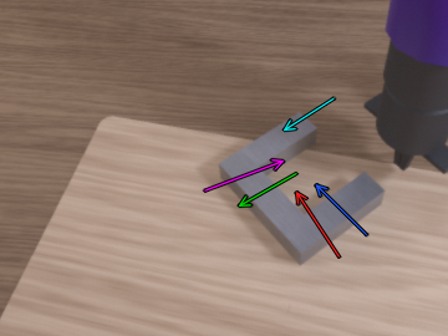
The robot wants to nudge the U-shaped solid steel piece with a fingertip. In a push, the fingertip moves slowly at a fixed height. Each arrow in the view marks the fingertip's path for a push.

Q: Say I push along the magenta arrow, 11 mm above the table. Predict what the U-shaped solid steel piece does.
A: It slides, and turns clockwise by about 30° (seen from above).
